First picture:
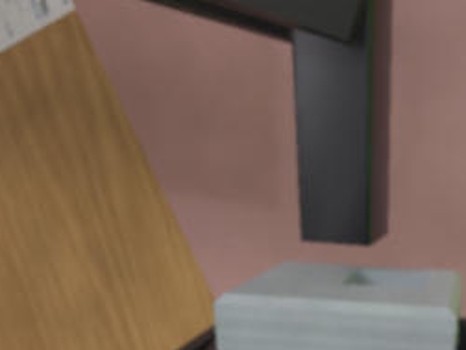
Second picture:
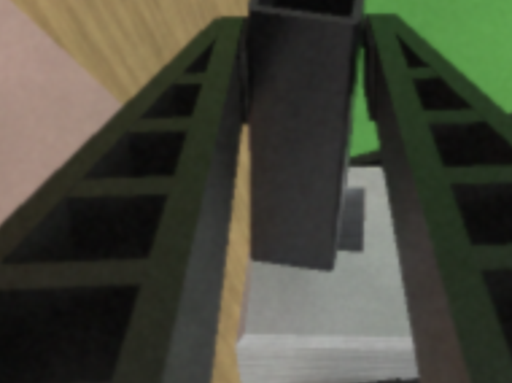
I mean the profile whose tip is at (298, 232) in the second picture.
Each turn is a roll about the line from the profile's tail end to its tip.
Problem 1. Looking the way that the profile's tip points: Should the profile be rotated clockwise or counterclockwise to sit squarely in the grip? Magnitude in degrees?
10° counterclockwise
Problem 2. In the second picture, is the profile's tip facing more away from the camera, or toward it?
Away
